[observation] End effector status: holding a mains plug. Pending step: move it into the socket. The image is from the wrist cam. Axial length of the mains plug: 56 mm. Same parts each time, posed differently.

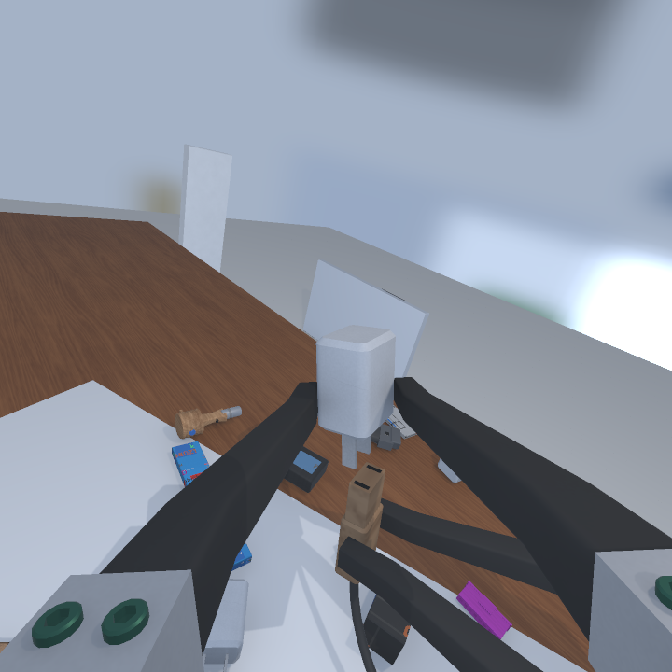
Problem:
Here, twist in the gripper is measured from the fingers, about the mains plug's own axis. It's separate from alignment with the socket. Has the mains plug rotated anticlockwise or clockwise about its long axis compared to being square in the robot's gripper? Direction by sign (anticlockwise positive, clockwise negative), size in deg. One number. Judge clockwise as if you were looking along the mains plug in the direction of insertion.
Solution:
-32

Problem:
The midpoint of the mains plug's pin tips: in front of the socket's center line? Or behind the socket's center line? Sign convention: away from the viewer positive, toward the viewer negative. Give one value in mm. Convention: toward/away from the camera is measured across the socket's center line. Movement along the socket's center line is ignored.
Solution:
0

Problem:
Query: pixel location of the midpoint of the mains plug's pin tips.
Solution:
(356, 459)

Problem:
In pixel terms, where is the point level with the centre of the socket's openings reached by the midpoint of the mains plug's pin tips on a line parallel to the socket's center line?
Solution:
(354, 473)

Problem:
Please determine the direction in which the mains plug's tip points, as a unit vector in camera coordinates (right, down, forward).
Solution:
[0.01, 0.97, 0.26]

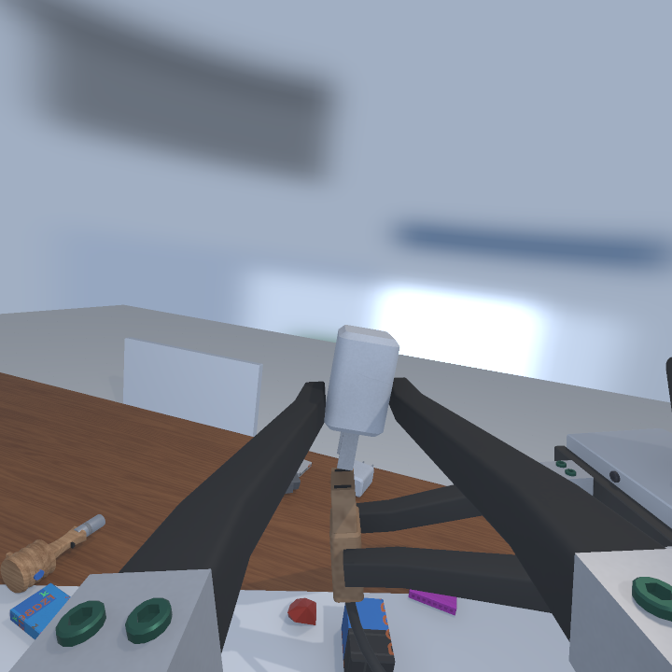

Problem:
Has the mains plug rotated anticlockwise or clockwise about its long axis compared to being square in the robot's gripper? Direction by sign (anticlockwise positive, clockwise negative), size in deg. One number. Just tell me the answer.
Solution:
0

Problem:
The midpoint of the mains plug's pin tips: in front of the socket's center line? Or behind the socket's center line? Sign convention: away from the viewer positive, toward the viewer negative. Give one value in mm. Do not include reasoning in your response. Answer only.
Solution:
1

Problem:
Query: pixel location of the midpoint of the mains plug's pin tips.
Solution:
(344, 461)

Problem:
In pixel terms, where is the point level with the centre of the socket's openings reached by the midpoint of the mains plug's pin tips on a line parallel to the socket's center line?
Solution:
(345, 476)

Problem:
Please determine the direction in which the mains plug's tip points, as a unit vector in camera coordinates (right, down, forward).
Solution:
[-0.17, 0.98, 0.14]

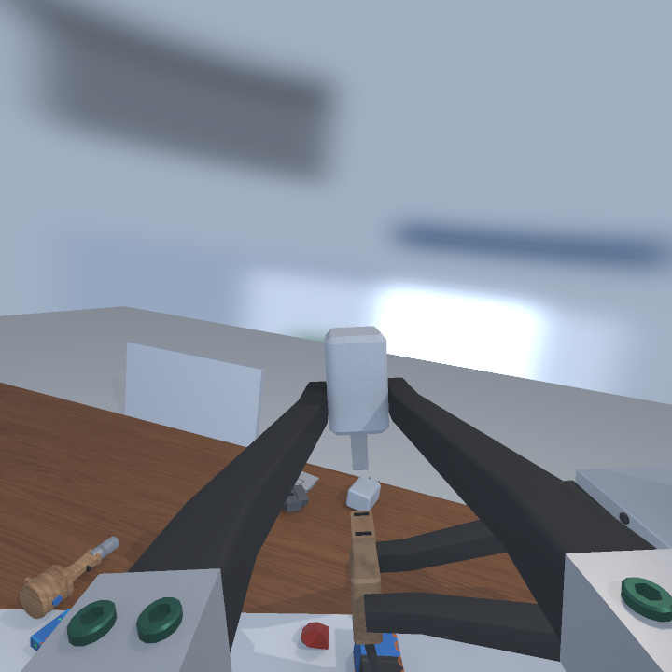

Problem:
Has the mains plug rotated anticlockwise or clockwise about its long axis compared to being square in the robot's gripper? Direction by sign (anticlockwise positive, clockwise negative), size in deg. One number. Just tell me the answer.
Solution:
0

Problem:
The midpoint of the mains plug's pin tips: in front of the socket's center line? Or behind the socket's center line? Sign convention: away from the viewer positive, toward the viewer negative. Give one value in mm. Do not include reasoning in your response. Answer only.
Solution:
0

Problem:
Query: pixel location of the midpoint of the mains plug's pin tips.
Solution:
(359, 462)

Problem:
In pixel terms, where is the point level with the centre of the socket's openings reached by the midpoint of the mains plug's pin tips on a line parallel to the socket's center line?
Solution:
(362, 523)

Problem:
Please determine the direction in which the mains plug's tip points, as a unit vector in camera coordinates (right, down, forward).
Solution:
[0.05, 0.99, 0.16]

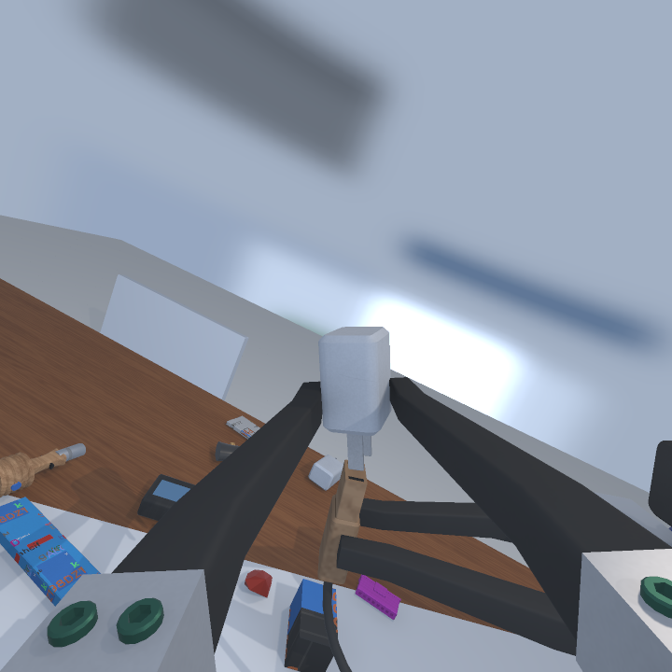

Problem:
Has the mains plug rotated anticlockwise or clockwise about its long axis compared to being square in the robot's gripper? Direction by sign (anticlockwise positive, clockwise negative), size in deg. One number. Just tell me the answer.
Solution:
-19

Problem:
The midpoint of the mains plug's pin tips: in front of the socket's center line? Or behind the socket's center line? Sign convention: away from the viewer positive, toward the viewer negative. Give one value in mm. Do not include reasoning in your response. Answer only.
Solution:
-10

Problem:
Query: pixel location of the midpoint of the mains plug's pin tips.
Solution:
(360, 462)

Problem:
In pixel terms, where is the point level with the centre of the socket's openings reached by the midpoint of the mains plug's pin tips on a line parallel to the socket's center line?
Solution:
(355, 483)

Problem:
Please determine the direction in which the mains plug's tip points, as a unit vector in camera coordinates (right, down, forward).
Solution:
[0.05, 0.99, 0.15]

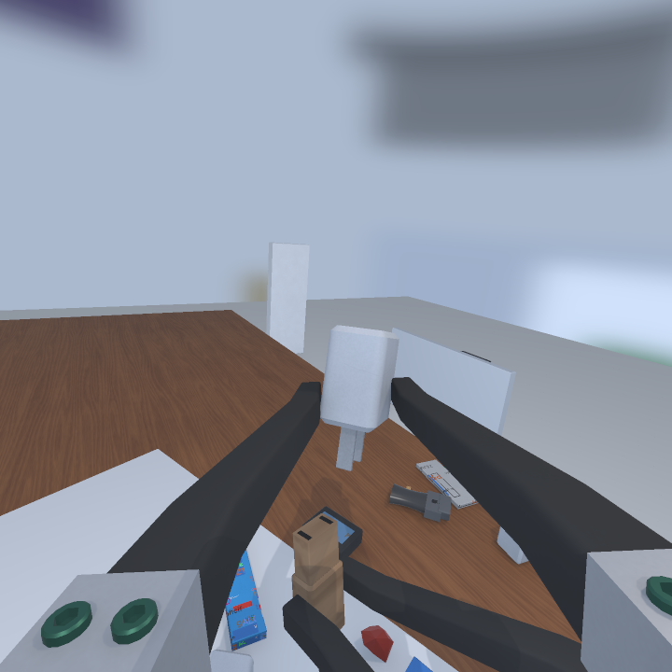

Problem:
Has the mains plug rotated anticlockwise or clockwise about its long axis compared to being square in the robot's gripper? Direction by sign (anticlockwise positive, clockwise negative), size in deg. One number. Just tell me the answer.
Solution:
-20

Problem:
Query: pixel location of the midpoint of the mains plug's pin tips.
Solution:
(348, 464)

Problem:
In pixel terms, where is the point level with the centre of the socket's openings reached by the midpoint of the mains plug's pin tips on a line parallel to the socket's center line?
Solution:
(350, 525)

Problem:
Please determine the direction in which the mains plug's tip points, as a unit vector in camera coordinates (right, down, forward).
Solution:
[-0.13, 0.99, 0.01]

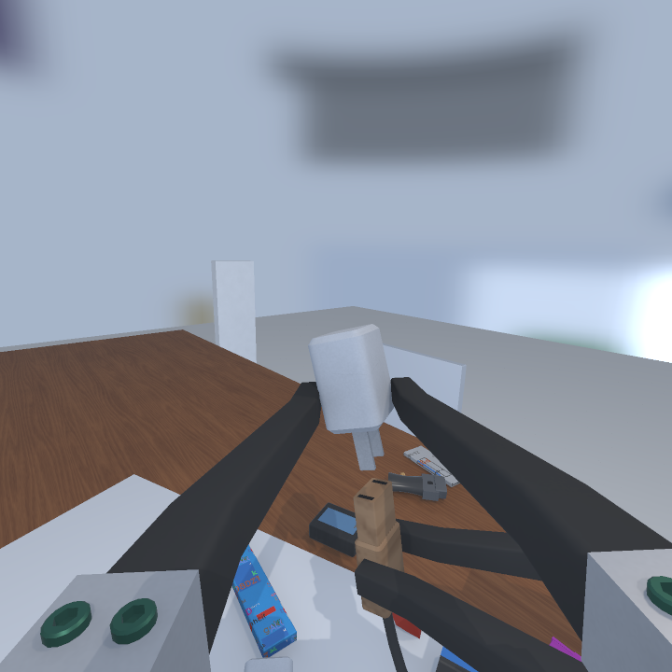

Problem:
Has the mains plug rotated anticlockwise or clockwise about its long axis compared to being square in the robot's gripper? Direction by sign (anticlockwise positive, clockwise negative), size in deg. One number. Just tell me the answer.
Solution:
-22

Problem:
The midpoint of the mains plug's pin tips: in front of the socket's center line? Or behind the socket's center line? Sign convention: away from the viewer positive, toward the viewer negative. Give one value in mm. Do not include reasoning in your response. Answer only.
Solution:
-2

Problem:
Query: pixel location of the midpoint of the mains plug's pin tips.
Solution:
(372, 462)

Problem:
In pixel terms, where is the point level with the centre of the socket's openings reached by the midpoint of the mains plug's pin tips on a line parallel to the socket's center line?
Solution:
(376, 491)

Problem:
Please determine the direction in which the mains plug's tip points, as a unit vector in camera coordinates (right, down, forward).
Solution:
[0.22, 0.98, 0.05]

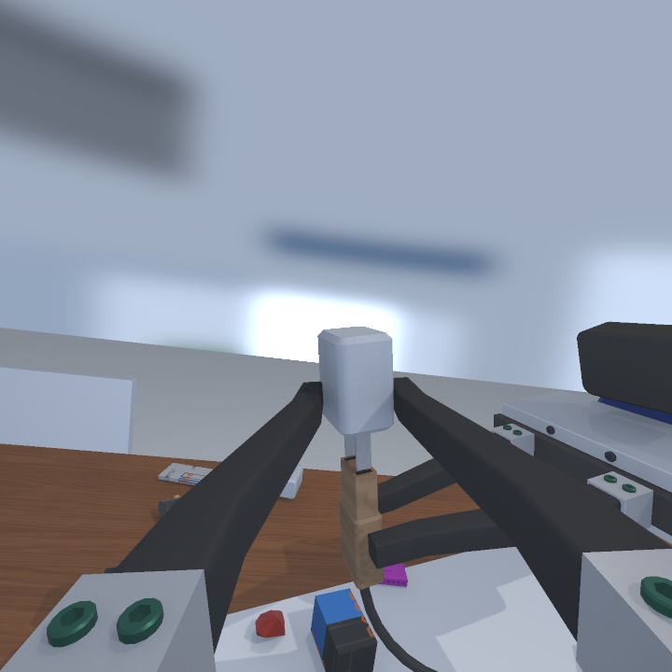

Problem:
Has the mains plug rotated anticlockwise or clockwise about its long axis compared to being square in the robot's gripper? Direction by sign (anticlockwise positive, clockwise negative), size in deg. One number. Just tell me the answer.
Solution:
19

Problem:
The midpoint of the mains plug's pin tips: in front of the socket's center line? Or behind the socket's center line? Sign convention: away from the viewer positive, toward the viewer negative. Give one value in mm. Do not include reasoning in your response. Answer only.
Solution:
0

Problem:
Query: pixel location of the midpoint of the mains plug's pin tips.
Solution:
(357, 461)

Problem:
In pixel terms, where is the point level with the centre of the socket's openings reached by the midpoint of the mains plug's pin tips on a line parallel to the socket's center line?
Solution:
(357, 464)

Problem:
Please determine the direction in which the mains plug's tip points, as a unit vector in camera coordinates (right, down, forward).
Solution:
[0.05, 0.99, 0.16]

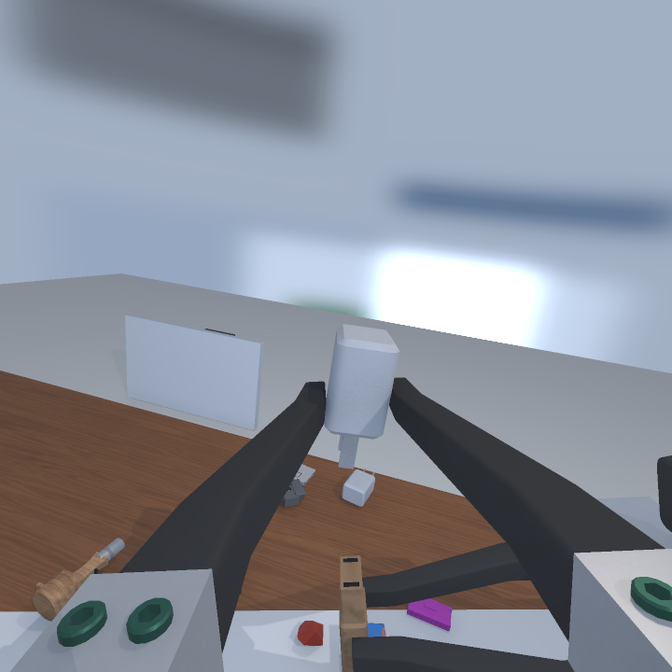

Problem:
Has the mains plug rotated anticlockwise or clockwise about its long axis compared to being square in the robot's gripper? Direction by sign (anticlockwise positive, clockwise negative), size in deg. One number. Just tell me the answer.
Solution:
0

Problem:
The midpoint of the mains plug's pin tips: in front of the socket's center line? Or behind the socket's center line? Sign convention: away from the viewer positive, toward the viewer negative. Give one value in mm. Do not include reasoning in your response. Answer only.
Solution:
4

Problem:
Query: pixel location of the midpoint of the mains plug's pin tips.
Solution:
(345, 458)

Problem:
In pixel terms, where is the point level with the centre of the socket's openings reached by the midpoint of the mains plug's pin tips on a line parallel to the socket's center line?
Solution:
(350, 563)

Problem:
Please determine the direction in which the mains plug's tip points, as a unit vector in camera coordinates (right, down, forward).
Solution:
[-0.15, 0.96, 0.24]
